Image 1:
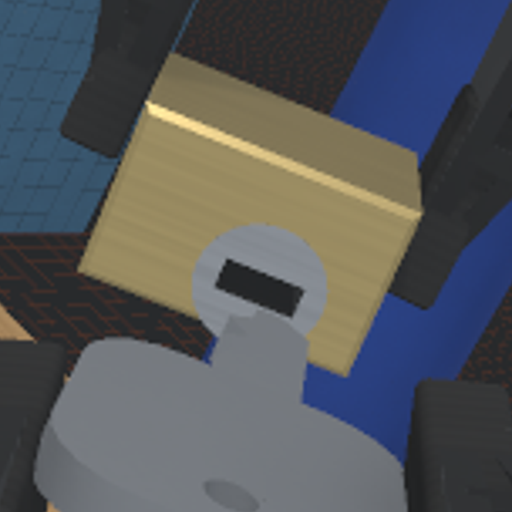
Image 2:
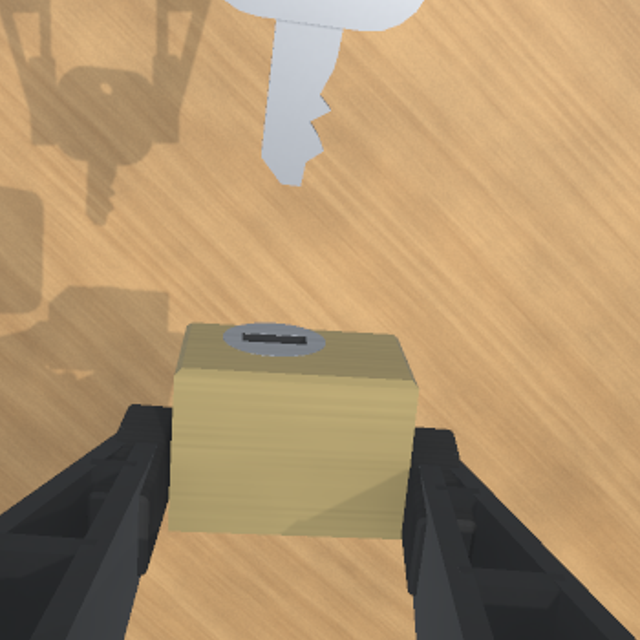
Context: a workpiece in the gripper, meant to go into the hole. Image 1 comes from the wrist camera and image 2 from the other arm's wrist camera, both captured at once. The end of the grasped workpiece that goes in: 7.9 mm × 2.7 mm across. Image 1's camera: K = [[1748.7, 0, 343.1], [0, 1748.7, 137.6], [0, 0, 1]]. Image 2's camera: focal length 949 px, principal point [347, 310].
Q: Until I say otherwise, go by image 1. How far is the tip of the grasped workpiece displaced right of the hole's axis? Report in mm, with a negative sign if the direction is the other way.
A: +1.0
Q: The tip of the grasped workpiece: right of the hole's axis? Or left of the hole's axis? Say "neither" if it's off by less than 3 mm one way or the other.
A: neither
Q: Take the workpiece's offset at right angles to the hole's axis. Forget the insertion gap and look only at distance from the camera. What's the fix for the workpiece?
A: Move it away from the camera.
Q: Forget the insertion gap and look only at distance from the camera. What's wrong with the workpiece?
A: Too close to the camera.
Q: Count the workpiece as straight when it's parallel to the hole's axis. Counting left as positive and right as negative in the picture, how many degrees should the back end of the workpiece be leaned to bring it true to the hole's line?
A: -2°
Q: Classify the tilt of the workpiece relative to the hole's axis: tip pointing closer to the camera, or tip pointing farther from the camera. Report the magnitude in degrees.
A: farther, 4°
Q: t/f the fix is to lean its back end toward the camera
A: false
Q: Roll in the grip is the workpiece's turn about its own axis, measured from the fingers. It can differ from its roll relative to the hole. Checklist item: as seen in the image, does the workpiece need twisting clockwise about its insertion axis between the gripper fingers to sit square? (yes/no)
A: No
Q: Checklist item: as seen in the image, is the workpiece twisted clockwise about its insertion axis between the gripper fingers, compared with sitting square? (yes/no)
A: Yes
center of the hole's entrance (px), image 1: [259, 288]
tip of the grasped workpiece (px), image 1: [264, 326]
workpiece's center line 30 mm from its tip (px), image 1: [234, 460]
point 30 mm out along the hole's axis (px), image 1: [239, 418]
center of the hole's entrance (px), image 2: [274, 339]
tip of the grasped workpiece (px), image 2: [290, 182]
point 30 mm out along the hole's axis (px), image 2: [290, 113]
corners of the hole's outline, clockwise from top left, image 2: [242, 333], [306, 336], [307, 345], [242, 341]
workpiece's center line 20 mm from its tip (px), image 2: [311, 13]
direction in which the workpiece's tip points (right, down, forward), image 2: [-0.14, 0.93, 0.34]
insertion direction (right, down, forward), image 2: [-0.09, 0.95, 0.29]
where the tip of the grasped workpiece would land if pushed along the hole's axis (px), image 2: [278, 352]
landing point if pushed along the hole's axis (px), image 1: [276, 241]
